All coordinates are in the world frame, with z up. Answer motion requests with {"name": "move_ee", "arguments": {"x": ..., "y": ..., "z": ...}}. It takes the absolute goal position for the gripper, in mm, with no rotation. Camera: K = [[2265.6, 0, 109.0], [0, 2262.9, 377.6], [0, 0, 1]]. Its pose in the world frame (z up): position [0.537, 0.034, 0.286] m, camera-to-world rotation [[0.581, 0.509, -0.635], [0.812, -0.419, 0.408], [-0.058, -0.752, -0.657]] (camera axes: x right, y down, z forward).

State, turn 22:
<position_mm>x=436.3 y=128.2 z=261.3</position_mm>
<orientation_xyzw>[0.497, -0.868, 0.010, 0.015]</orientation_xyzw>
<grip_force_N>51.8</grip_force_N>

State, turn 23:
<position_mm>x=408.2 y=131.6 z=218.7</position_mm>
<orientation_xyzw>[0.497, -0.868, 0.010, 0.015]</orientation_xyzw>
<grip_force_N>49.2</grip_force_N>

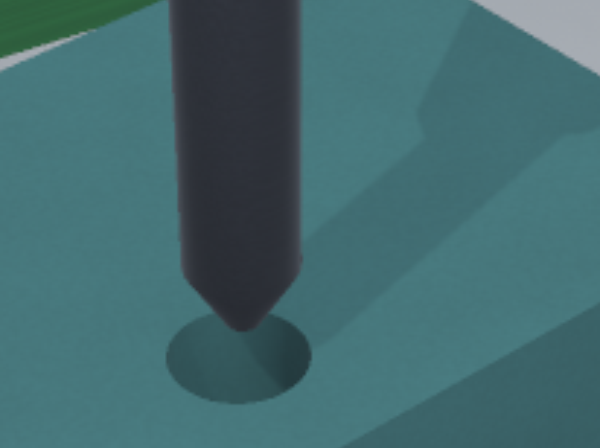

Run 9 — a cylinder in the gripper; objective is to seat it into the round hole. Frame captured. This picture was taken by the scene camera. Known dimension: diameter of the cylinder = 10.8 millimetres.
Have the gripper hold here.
{"name": "move_ee", "arguments": {"x": 408.2, "y": 131.6, "z": 218.7}}
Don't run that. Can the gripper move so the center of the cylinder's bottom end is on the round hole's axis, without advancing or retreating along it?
{"name": "move_ee", "arguments": {"x": 408.4, "y": 130.8, "z": 218.7}}
